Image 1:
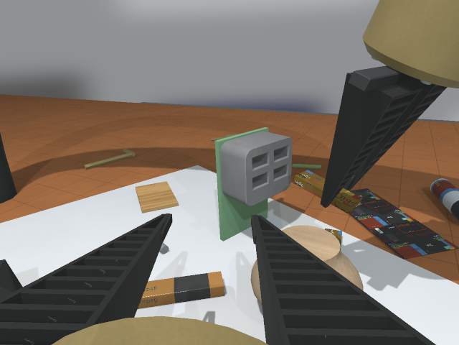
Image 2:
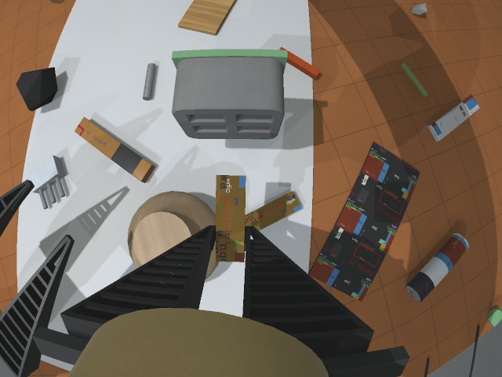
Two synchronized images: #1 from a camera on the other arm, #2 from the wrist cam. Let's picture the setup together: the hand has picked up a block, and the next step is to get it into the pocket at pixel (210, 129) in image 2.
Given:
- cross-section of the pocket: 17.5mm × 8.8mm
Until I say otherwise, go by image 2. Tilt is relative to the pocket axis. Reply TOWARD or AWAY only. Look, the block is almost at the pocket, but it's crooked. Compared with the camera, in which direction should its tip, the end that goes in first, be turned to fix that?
AWAY
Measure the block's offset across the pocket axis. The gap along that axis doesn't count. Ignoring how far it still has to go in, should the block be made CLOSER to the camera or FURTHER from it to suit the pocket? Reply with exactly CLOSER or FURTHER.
FURTHER
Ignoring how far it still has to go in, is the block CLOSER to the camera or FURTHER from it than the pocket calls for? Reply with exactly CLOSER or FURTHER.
CLOSER
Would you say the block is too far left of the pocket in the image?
No
